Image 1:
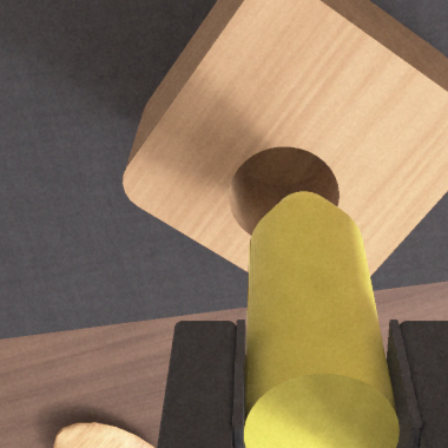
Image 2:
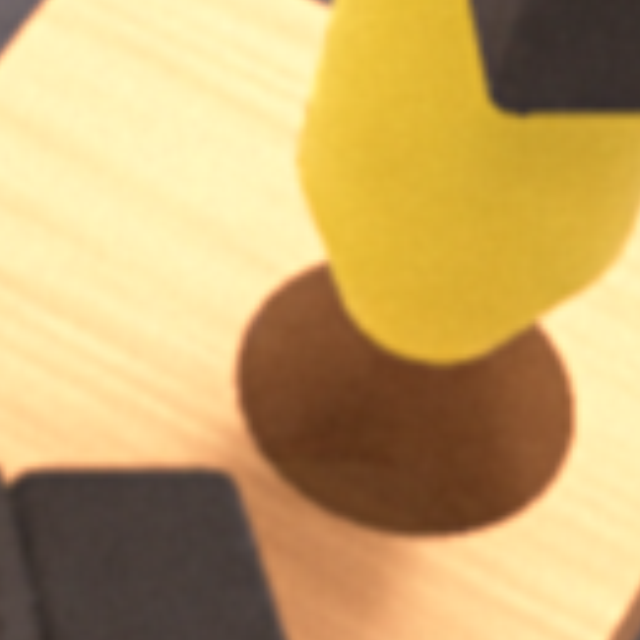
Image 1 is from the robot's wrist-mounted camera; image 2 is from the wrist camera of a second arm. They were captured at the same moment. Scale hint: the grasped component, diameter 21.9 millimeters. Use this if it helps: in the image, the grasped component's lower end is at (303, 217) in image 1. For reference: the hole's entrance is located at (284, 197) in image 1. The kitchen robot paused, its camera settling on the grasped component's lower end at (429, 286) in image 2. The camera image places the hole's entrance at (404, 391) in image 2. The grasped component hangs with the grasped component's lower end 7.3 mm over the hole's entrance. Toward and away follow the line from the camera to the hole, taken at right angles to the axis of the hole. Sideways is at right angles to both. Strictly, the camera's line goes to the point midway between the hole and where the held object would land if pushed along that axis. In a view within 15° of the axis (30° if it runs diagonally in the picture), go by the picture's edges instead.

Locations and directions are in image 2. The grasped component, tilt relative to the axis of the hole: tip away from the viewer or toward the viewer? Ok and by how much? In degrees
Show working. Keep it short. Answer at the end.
If it were straight, the grasped component would be seen about 36° from end-on
It's seen about 36° from end-on
Its rear end leans 36 - 36 = 0°
Final answer: 0°

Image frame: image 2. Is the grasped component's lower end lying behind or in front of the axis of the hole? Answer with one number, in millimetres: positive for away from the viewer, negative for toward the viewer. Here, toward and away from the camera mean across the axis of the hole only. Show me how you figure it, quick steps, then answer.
Image 2: tip at (429, 286), hole at (404, 391)
Image 1: tip at (303, 217), hole at (284, 197)
Let g be the gap along the axis, d the offset away from image 2's camera, and s the offset to the right in image 2
s ≈ -0.6 mm
In image 2 it looks 7.3 mm out along the axis: 0.56 g + 0.83 d = 7.3
In image 1 it looks 3.7 mm across the axis (right is positive): 0.9 d - 0.44 s = 3.7
Solving: g = 7.4 mm, d = 3.8 mm
Final answer: +3.8
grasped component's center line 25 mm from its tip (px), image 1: (308, 284)
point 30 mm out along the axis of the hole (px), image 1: (287, 273)
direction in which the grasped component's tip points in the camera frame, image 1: [0.00, -0.47, 0.88]
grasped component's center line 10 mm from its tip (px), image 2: (457, 202)
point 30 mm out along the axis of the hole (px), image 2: (490, 134)
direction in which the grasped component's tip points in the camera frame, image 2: [0.03, 0.61, 0.79]
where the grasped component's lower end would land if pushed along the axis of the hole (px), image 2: (410, 344)
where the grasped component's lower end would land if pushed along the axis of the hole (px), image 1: (302, 201)
